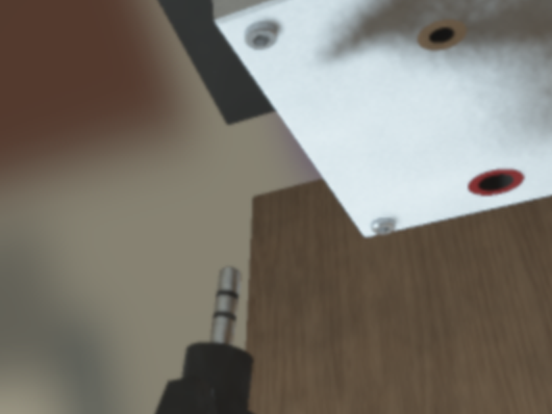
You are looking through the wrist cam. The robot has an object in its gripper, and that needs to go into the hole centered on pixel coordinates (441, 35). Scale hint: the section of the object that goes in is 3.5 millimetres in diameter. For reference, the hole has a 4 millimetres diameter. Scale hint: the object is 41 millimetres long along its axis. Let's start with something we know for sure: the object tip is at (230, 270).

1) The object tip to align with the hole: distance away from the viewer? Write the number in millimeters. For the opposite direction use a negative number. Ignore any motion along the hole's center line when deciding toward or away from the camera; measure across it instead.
-9.2

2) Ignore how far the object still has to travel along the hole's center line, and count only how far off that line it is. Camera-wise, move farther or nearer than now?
Nearer

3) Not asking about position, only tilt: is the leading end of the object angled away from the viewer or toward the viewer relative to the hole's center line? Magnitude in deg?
5° away

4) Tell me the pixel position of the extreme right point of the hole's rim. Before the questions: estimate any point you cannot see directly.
(454, 32)

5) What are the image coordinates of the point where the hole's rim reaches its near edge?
(441, 27)

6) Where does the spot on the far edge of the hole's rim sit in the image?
(441, 43)

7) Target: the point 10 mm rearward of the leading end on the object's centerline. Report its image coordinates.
(222, 330)

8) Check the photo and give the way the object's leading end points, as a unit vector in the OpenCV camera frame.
[0.18, -0.79, 0.58]

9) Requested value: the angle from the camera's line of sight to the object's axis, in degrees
63

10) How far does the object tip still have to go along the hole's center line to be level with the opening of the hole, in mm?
31.5 mm

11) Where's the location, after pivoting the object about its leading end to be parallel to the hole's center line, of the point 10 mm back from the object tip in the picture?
(235, 331)

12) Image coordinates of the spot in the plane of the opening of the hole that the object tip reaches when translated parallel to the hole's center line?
(218, 107)
